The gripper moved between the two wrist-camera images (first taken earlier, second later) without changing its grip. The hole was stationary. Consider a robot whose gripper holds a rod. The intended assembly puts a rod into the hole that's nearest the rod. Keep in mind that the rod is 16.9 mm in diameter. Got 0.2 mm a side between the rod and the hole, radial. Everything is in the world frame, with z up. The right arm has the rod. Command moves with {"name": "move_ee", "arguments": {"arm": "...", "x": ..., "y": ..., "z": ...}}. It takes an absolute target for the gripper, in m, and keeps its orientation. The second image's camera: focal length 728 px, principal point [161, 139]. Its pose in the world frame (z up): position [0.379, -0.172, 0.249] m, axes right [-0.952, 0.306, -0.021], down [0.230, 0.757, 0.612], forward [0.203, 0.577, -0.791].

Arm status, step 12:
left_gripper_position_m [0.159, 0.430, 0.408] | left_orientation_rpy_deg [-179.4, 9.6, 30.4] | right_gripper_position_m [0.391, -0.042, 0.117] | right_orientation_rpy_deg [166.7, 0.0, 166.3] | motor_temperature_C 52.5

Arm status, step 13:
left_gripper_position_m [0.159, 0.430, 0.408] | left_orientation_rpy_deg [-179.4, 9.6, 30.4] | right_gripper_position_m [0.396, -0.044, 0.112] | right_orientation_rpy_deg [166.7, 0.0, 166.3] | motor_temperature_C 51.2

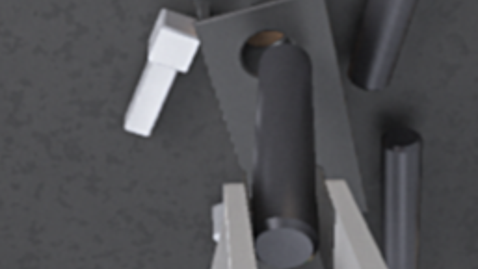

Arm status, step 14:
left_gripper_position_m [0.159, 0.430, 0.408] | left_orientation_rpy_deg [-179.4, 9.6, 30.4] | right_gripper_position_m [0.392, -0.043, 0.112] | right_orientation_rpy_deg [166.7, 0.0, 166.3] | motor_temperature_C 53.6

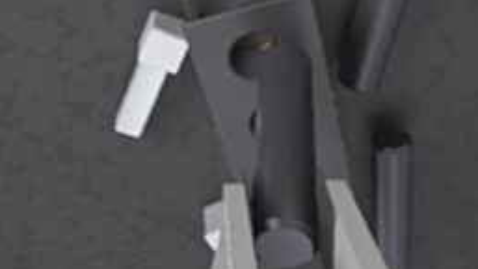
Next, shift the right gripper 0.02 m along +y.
{"name": "move_ee", "arguments": {"arm": "right", "x": 0.392, "y": -0.023, "z": 0.112}}
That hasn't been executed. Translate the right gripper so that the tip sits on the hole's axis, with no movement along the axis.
{"name": "move_ee", "arguments": {"arm": "right", "x": 0.401, "y": -0.046, "z": 0.112}}
